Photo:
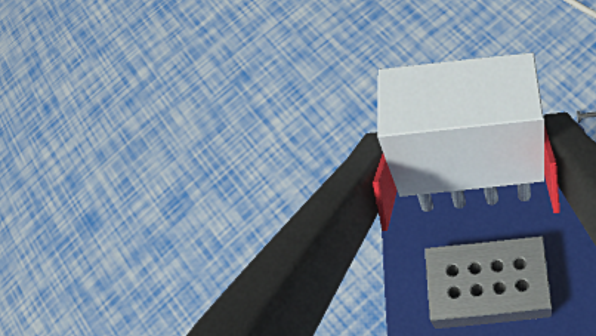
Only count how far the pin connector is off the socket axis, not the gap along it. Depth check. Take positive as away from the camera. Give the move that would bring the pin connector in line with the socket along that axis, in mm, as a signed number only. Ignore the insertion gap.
-1.1

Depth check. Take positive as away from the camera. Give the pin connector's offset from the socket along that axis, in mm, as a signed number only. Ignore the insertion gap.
+1.1

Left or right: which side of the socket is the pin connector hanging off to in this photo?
right

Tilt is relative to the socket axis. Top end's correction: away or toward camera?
toward

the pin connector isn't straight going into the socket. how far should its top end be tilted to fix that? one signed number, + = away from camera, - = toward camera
-6°

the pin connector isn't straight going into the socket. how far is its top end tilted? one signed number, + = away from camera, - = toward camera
+6°
